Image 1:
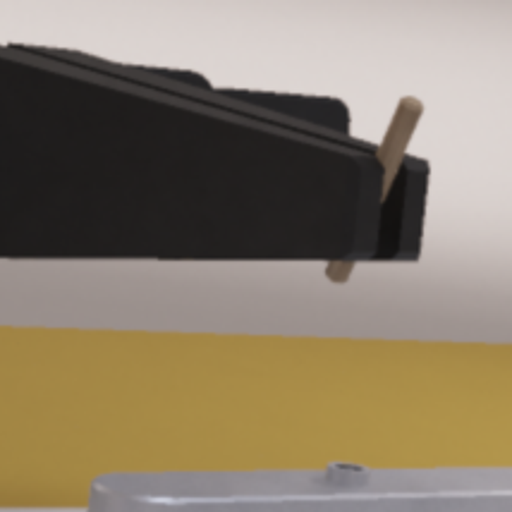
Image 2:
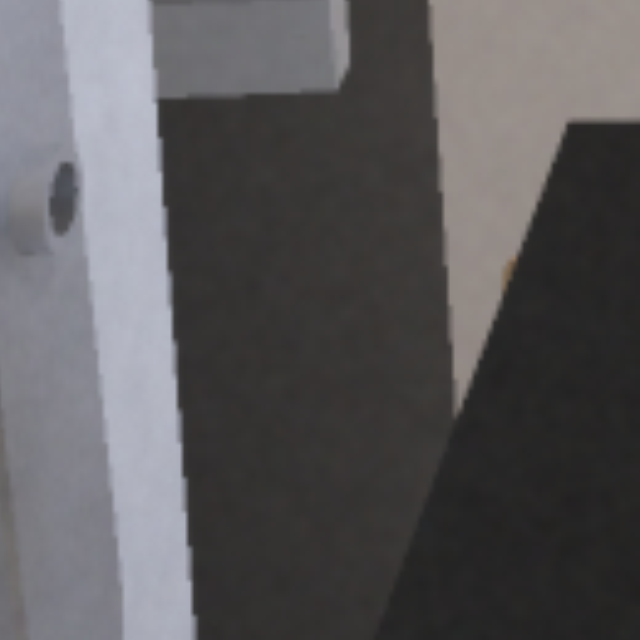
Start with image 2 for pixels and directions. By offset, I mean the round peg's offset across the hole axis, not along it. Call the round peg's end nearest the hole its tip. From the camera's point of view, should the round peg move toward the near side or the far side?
Toward the near side.

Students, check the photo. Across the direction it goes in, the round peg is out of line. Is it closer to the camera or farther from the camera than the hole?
Farther

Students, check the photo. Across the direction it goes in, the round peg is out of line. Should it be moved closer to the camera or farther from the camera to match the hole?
Closer

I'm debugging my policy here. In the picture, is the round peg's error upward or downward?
Downward

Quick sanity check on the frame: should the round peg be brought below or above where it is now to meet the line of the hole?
Above

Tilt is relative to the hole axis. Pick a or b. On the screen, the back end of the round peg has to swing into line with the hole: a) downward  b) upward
a

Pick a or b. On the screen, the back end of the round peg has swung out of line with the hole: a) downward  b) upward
b

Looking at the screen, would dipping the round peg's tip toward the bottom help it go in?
No

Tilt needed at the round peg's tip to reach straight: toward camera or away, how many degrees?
Away, 27°
